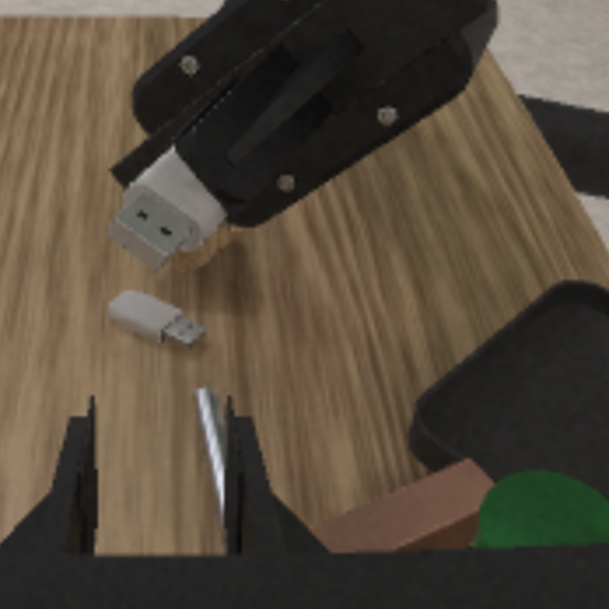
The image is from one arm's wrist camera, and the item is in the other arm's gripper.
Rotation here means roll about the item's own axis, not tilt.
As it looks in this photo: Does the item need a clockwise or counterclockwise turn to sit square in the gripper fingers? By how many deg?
18.2° clockwise
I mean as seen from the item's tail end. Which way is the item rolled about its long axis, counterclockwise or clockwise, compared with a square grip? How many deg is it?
18.2° clockwise
